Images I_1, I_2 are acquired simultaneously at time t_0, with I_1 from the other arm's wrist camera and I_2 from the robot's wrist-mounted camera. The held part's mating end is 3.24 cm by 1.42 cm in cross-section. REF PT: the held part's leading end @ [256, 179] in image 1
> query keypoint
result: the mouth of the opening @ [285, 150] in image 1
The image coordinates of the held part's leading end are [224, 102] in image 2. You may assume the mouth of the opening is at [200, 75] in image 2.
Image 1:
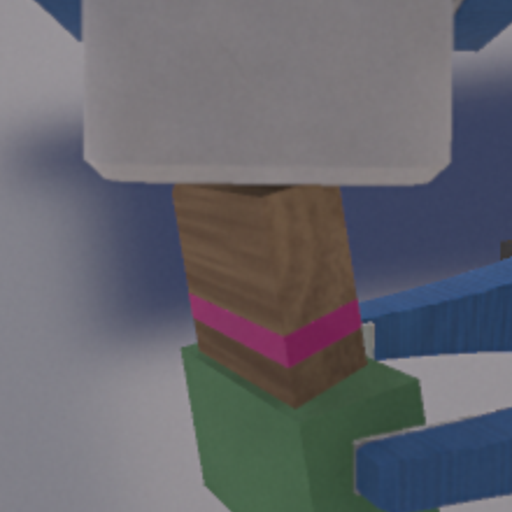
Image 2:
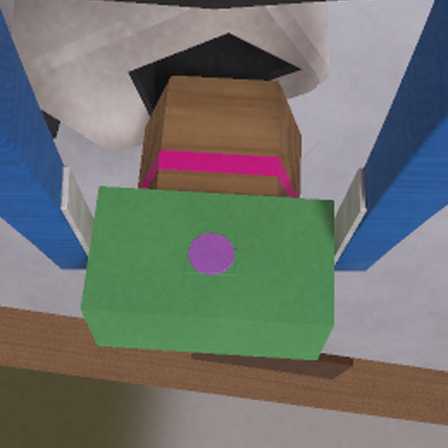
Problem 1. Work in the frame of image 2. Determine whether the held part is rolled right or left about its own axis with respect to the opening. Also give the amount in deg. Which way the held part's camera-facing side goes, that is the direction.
right, 31°

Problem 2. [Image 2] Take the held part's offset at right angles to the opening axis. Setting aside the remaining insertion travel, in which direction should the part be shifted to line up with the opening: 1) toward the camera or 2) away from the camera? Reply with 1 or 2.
1

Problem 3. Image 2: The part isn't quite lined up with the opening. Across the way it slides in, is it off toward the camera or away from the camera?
away

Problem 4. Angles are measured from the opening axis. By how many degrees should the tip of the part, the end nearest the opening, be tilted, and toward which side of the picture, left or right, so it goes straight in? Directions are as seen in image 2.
4° to the left

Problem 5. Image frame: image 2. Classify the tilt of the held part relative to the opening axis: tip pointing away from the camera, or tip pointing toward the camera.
away

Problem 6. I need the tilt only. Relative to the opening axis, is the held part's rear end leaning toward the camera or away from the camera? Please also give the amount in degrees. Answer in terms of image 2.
toward, 9°
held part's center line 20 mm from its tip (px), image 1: [279, 317]
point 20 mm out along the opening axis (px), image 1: [285, 294]
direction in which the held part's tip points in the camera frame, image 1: [-0.16, -0.98, -0.07]
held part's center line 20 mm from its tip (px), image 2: [217, 189]
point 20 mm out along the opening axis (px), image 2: [199, 170]
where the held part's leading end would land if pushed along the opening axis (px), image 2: [224, 82]
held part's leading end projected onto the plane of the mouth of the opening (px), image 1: [256, 147]

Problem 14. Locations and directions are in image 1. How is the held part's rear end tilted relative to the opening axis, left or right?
right

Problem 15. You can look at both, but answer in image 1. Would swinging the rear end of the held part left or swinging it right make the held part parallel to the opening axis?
left
